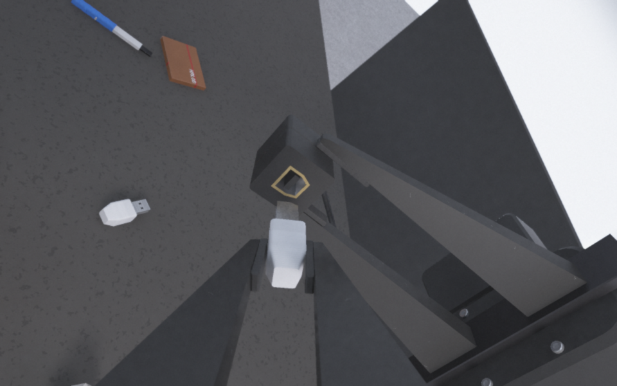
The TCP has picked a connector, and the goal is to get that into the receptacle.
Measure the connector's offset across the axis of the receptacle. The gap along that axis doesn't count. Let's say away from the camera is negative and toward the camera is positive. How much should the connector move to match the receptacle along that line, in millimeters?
+7 mm

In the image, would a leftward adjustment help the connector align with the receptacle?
No

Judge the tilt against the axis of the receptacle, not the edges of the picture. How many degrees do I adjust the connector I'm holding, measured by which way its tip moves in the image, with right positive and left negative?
2.0°

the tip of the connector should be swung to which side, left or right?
right

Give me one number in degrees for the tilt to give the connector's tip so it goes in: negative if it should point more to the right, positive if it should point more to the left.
-2.0°

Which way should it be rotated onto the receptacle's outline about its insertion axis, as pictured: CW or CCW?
CW

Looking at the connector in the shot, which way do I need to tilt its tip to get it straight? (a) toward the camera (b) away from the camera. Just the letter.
b

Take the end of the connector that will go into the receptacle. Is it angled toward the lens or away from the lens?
Toward the lens
